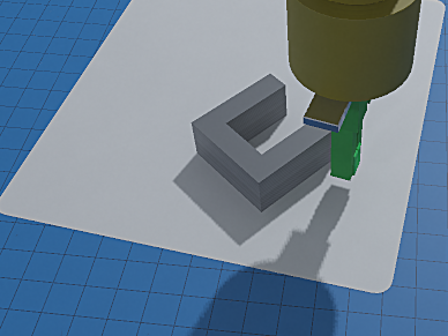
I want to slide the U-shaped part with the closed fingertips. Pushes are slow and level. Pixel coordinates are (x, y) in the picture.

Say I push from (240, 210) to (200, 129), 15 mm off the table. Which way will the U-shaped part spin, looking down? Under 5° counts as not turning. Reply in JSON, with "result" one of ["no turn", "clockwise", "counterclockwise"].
{"result": "clockwise"}
